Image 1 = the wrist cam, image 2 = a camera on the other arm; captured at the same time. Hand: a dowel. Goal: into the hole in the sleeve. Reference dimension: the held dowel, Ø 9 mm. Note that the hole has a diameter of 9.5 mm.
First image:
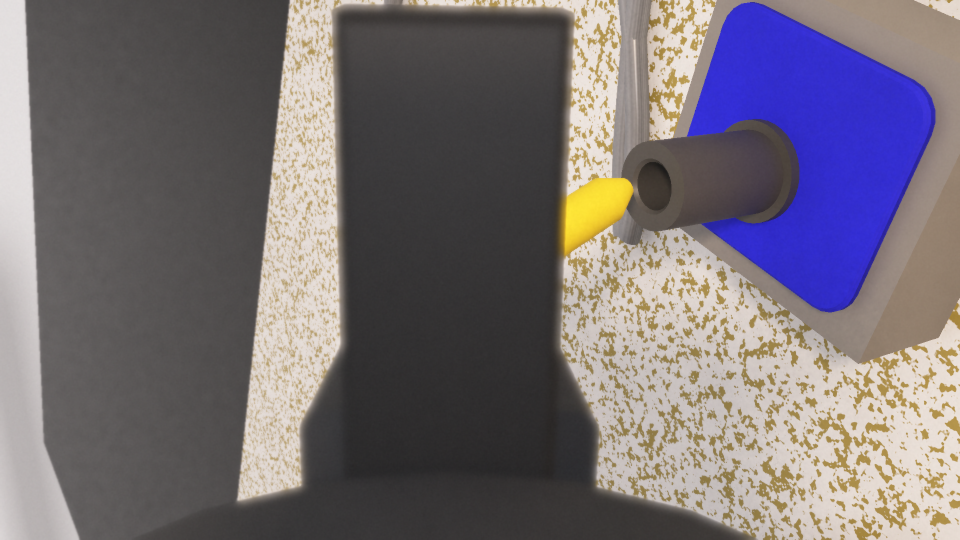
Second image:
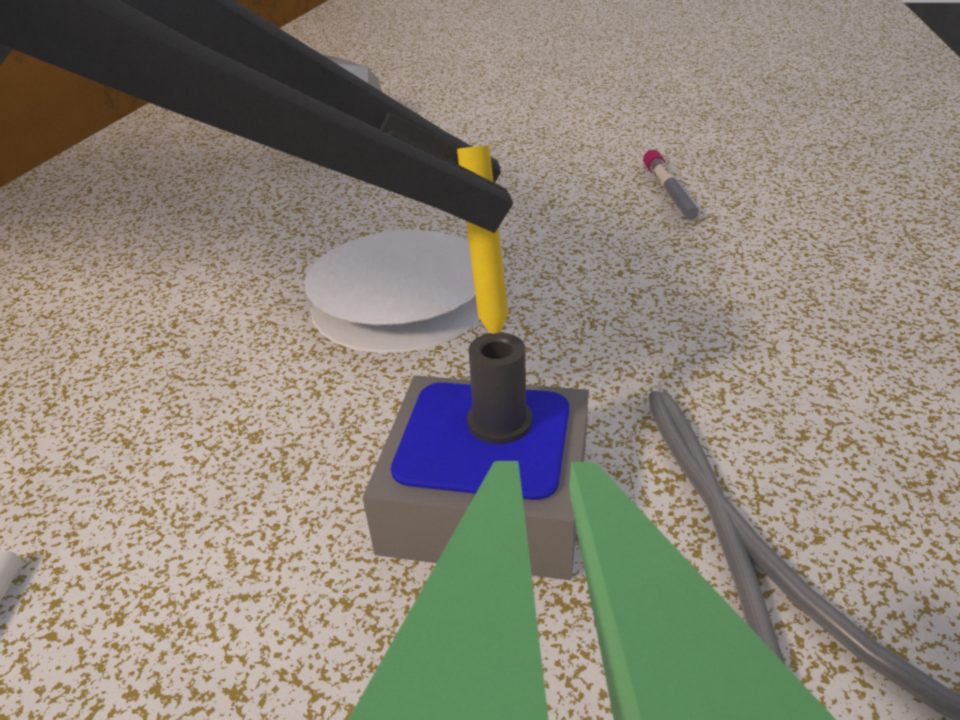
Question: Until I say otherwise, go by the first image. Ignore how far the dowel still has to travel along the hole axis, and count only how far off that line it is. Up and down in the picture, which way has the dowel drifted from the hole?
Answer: Up

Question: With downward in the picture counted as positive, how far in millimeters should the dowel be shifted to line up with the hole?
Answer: +0.7 mm

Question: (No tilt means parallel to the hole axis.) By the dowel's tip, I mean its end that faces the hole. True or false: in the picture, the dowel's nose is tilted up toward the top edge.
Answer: True

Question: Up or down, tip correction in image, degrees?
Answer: Down 20.2°

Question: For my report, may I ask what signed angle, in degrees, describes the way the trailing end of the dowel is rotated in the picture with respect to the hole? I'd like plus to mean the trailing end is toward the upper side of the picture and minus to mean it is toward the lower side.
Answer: -20.2°

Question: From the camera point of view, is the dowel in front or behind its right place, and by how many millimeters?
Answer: In front, 0.6 mm

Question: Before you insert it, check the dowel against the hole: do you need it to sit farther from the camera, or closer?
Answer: Farther

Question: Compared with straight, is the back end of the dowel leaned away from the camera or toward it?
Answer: Away from the camera

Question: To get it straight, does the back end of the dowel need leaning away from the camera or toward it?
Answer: Toward the camera

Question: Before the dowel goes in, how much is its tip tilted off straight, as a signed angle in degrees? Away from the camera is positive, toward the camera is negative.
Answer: -3.9°
